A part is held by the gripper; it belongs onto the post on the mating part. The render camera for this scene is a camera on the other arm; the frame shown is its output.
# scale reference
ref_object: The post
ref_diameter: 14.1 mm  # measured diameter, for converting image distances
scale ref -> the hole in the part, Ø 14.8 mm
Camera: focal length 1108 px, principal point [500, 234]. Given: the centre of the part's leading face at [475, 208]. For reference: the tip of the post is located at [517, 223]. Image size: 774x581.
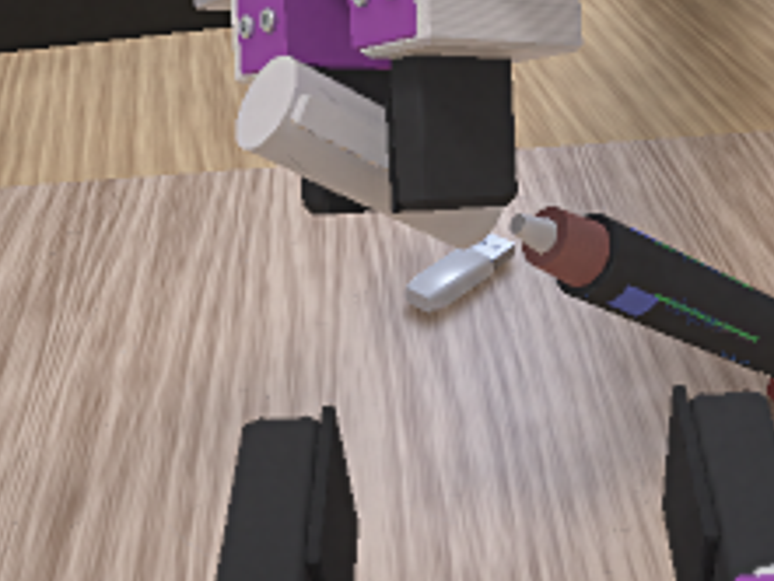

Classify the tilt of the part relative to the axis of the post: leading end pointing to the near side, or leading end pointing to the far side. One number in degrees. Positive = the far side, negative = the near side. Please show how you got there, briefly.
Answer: If it were straight, the part would be seen about 53° from end-on
It's seen about 54° from end-on
Its back end leans 54 - 53 = 1° to the far side, so its leading end points to the near side
Answer: -1

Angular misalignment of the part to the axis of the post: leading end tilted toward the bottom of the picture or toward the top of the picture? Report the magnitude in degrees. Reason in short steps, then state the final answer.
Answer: Leading end at [475, 208]
30 mm back along its center line: [351, 145]
If it were straight, that would be at [349, 152]
The difference has a component of 6.9 px toward the top of the picture
At about 5.75 px/mm, that's 6.9 / 5.75 = 1.2 mm
Its back end leans asin(1.2 / 30) = 2° that way, so its leading end points toward the bottom of the picture
Answer: down, 2°

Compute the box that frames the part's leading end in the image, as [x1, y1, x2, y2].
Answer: [445, 167, 506, 249]

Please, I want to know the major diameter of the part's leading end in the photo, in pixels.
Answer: 88 px

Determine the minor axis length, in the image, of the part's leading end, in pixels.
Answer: 52 px

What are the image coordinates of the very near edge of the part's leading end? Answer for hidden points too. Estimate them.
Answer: [500, 219]

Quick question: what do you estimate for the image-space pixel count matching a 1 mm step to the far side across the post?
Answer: 3.3

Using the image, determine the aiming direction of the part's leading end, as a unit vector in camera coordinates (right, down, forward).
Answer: [0.71, 0.35, 0.62]

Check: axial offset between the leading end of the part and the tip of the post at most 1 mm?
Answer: no

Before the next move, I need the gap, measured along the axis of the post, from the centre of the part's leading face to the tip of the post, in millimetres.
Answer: 9.5 mm

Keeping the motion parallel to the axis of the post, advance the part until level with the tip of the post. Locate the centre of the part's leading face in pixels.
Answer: [510, 224]
